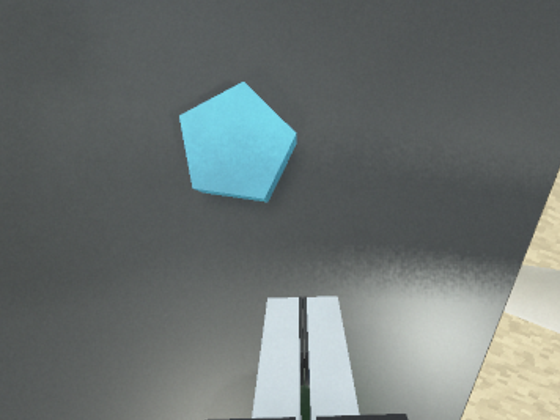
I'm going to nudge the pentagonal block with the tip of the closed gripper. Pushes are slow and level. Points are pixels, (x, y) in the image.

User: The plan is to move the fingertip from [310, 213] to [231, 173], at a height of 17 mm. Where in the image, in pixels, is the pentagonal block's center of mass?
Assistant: [238, 148]

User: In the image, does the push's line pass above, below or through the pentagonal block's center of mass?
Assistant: Below it

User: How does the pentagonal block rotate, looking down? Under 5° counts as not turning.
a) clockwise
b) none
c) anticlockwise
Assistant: a
